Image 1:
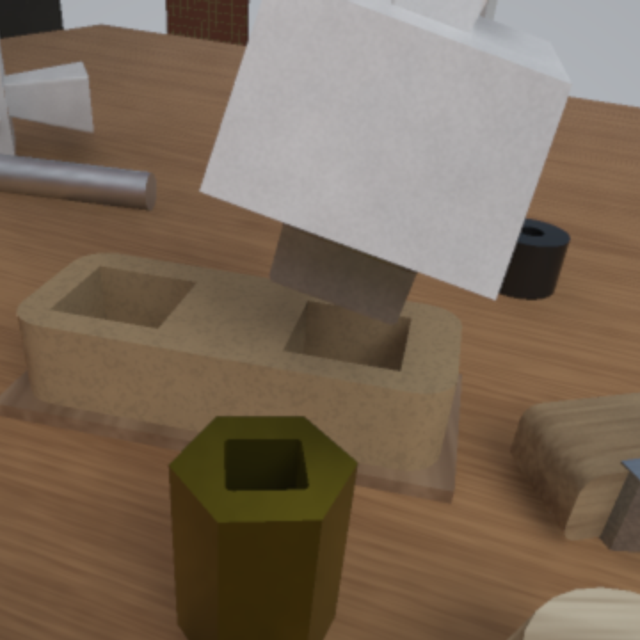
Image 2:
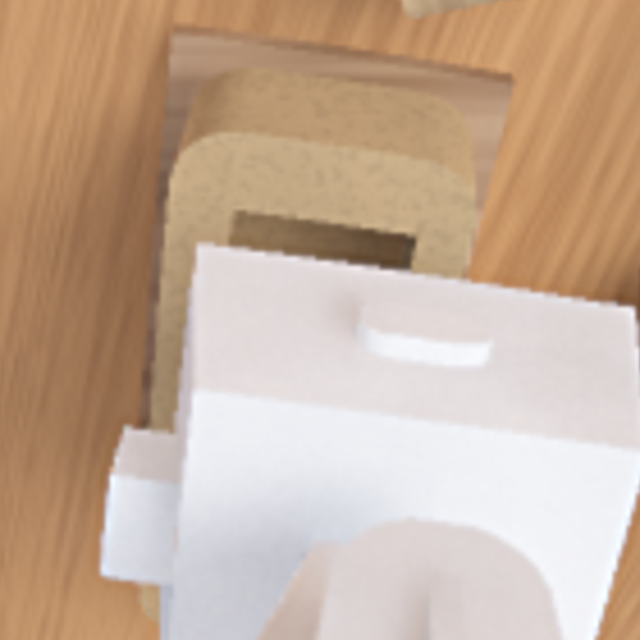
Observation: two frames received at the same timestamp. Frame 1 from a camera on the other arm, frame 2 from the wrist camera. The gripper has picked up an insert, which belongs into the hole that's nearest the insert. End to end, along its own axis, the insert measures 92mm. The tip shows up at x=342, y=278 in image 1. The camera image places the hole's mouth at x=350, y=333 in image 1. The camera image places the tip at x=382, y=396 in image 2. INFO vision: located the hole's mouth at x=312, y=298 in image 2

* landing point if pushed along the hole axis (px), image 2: x=384, y=320
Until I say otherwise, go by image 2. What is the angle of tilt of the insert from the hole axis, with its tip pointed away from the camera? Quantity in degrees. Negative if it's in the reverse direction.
12
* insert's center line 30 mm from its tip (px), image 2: x=385, y=497
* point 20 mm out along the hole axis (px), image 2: x=305, y=374
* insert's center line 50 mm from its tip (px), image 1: x=424, y=37
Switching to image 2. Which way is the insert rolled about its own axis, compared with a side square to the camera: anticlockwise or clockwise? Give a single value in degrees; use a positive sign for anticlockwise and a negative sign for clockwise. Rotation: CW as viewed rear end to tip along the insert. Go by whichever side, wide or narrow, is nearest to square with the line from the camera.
-11
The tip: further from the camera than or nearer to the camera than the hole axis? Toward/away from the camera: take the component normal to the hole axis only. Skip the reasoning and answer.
further
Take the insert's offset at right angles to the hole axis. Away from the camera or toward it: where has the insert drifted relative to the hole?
Away from it
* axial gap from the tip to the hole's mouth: 20 mm
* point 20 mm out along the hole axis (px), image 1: x=360, y=259
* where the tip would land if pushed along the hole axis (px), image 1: x=334, y=354
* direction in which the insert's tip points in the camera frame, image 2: [-0.06, -0.54, 0.84]
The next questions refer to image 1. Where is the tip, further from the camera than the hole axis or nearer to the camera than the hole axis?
nearer
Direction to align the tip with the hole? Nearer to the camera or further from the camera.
further
